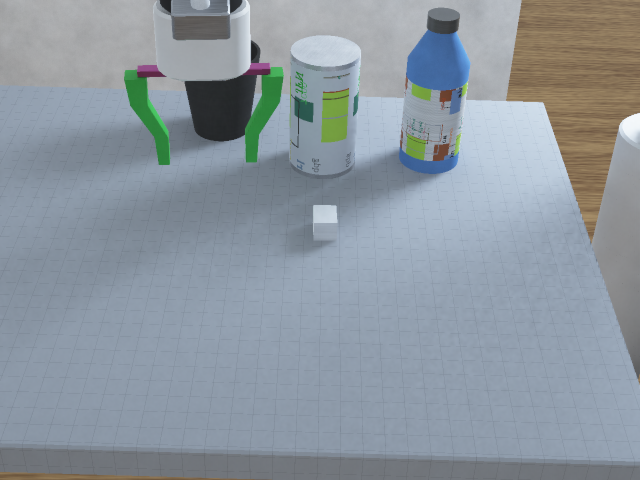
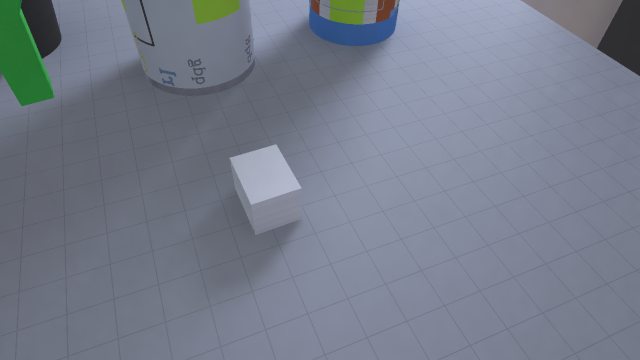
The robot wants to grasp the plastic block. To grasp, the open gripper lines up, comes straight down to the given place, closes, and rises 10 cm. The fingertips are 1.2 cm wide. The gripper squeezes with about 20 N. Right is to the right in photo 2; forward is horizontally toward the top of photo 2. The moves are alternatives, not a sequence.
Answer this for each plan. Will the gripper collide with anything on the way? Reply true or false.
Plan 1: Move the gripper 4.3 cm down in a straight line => false
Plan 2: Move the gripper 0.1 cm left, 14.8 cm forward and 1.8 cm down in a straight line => true
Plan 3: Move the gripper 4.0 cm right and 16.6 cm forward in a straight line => true
